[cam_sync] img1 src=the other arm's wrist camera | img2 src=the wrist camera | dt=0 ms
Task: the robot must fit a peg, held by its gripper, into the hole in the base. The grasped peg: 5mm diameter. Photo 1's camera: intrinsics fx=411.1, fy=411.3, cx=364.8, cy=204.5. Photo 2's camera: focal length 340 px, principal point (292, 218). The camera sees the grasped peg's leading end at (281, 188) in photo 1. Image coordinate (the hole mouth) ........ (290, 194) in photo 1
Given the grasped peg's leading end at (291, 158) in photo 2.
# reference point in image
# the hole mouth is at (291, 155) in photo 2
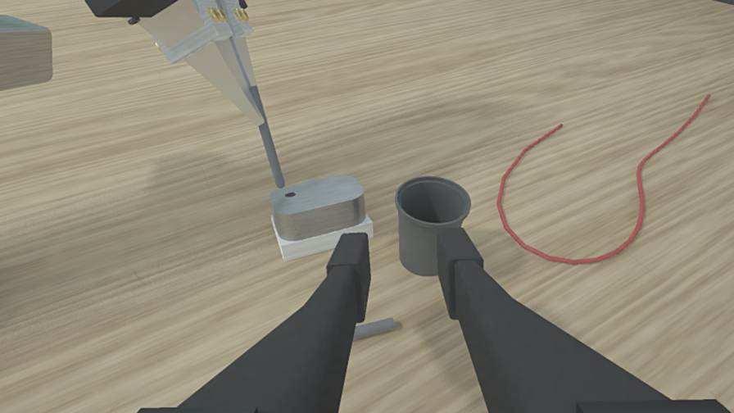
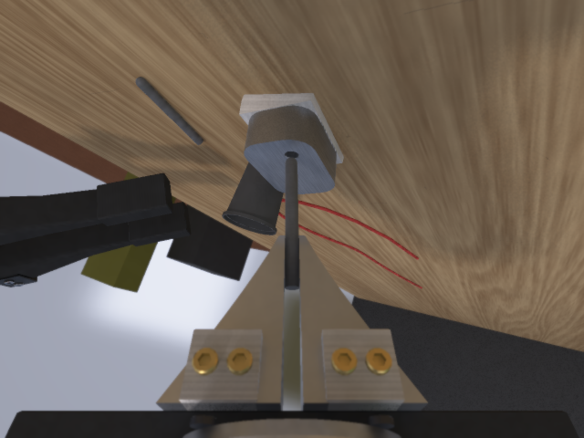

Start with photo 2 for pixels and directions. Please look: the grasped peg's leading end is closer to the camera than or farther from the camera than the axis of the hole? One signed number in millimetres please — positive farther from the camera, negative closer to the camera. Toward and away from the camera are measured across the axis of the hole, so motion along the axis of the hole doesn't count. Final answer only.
-4.1

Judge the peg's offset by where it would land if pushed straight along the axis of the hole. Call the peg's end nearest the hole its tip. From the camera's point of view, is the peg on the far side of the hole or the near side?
The near side

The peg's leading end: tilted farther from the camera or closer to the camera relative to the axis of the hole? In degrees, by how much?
farther, 8°

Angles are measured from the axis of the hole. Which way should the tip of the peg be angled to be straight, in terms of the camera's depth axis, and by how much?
Toward the camera, 8°

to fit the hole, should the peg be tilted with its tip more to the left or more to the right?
right

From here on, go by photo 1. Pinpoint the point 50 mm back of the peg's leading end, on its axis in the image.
(254, 94)

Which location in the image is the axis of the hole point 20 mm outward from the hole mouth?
(284, 160)

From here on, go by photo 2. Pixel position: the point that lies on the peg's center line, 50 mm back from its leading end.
(292, 277)

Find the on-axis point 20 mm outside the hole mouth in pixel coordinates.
(287, 198)

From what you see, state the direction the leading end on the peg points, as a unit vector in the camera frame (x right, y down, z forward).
[-0.01, -0.89, 0.46]

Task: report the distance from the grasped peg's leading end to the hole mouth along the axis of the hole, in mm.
4.0 mm

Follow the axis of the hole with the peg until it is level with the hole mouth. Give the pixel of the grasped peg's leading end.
(292, 150)

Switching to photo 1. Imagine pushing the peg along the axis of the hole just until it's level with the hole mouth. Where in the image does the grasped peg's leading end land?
(283, 194)

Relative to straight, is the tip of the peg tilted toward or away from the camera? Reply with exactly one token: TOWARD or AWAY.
TOWARD

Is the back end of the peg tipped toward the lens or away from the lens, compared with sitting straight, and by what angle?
Away from the lens, 8°
